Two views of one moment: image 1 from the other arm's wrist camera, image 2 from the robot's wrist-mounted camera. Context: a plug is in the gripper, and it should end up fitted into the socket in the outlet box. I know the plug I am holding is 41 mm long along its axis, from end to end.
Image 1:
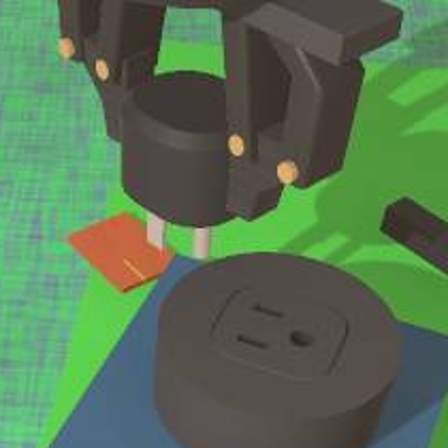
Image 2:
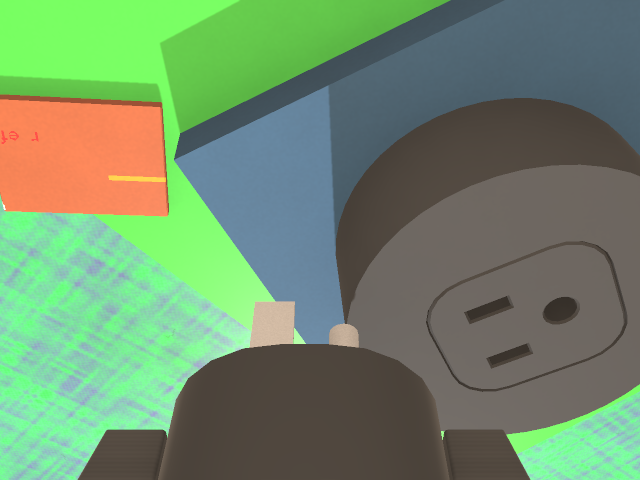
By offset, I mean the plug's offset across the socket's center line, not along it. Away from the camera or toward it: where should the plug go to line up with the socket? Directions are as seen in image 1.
Toward it
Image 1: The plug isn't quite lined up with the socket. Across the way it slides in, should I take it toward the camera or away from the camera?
toward
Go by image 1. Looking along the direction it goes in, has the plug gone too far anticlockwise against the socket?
No
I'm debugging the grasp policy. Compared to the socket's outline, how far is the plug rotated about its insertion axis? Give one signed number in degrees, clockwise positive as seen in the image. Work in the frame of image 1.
26°
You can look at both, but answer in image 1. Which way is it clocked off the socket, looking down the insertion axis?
Clockwise
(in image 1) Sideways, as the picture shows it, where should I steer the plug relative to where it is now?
Further right
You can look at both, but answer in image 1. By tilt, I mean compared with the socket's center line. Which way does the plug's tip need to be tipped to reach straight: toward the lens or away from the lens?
Away from the lens, by 2°.
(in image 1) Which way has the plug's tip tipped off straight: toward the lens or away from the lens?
Toward the lens, by 2°.
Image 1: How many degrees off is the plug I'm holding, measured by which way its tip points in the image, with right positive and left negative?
3°
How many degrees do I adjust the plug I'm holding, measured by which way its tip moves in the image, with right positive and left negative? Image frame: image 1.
-3°
